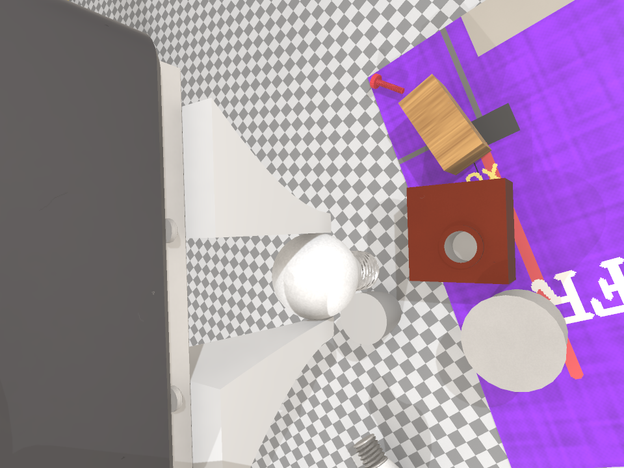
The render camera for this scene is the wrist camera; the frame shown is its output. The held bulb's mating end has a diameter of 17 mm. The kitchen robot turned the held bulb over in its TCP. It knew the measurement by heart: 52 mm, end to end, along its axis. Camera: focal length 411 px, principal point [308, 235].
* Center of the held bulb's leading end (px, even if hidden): [362, 269]
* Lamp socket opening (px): [460, 246]
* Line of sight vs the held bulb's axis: 28 degrees
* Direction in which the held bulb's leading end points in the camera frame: [0.57, 0.01, 0.82]
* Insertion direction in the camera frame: [0.57, -0.01, 0.82]
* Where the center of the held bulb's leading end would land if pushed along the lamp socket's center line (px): [424, 259]
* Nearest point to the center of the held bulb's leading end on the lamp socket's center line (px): [407, 253]

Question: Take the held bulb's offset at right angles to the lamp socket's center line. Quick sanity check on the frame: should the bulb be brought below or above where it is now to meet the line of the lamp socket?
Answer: Above

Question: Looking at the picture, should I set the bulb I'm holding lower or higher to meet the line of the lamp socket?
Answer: higher

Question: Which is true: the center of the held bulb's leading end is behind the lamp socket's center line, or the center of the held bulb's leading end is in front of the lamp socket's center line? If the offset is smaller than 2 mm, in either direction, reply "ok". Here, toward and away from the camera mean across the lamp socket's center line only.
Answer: Behind
